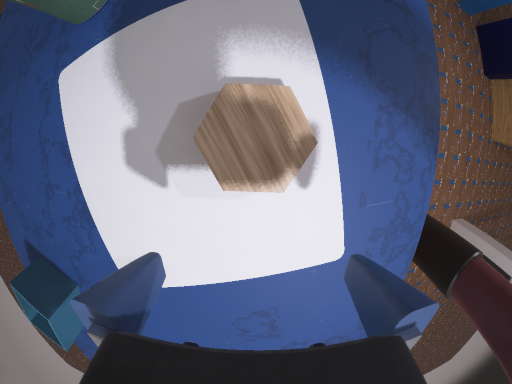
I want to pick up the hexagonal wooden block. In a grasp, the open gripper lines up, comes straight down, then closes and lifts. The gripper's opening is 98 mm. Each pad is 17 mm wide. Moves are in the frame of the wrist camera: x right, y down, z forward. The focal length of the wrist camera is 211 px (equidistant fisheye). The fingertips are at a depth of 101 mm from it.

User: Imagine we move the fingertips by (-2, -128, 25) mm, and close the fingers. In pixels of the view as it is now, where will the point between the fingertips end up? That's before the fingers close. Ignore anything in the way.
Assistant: (251, 62)

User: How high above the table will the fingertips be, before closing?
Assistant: 7 mm

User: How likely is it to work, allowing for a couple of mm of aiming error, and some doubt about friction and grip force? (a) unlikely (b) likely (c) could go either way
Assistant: a
